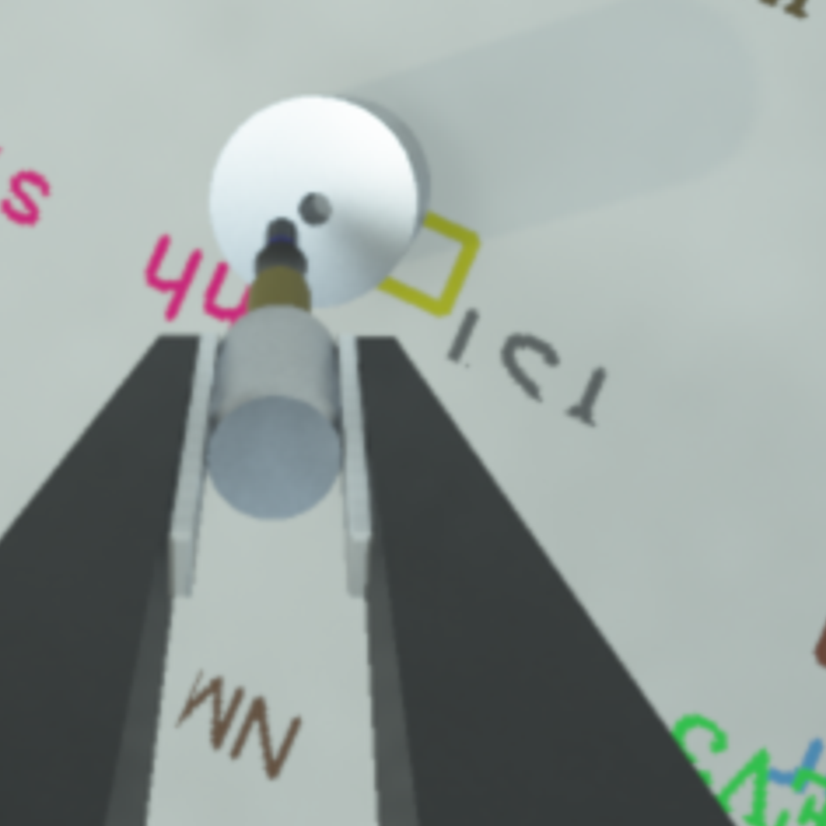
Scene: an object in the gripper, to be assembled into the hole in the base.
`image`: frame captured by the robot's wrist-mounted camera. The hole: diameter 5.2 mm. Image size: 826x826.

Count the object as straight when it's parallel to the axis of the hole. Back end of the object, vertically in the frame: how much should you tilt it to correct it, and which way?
12°, up

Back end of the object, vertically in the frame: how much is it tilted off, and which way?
12°, down

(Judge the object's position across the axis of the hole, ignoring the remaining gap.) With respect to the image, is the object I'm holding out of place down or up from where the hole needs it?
down

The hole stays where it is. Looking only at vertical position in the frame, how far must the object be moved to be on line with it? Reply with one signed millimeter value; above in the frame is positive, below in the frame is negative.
+1 mm

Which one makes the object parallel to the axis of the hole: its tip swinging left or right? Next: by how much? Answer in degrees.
right, 10 degrees

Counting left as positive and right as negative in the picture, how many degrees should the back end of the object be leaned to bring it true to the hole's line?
10°

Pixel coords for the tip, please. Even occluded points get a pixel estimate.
(281, 230)

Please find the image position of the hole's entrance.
(314, 209)

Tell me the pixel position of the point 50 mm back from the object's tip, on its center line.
(276, 397)

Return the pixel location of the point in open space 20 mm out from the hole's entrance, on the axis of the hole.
(290, 224)

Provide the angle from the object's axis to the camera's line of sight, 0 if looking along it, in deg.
19 degrees

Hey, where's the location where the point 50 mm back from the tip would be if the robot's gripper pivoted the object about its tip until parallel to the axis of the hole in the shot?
(183, 292)

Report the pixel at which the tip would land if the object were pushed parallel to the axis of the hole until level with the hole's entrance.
(304, 215)
